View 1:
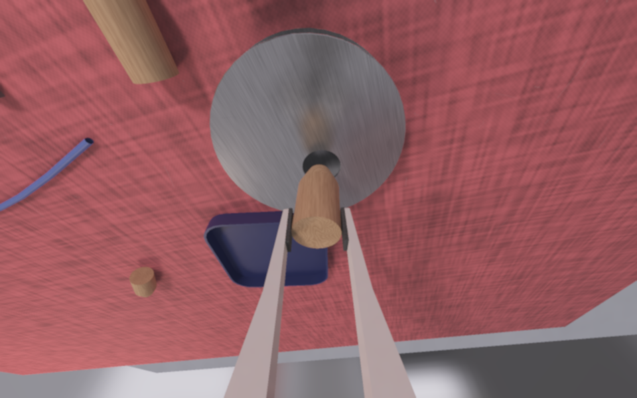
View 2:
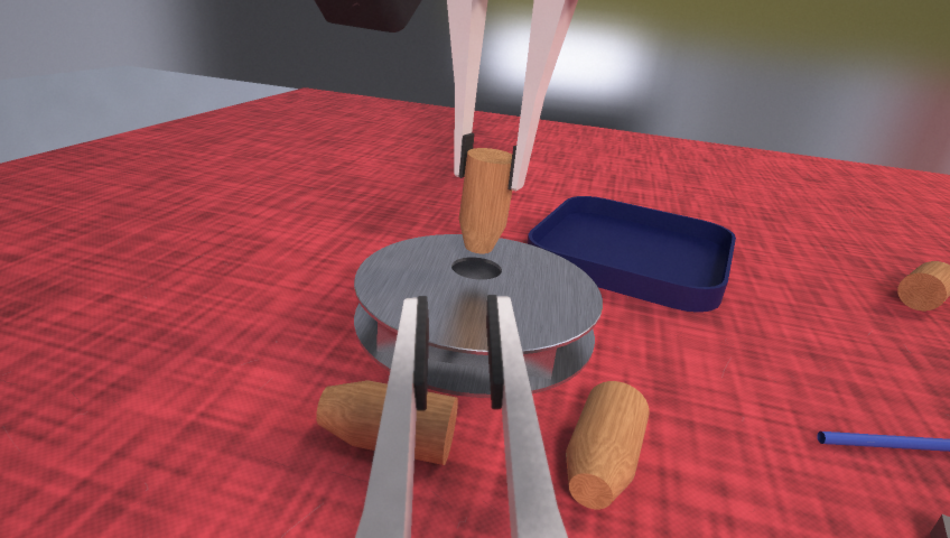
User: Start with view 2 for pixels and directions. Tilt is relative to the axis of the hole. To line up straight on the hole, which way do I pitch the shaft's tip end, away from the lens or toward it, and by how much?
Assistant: Toward the lens, 2°

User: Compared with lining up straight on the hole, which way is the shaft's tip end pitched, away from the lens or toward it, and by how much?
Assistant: Away from the lens, 2°

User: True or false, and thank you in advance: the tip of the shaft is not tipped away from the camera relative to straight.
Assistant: False

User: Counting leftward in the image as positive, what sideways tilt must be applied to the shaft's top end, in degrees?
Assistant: 3°

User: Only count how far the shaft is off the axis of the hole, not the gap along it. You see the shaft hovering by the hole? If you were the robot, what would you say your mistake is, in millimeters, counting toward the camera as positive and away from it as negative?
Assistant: +5.0 mm

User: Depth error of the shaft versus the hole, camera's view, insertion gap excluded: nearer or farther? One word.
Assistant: nearer
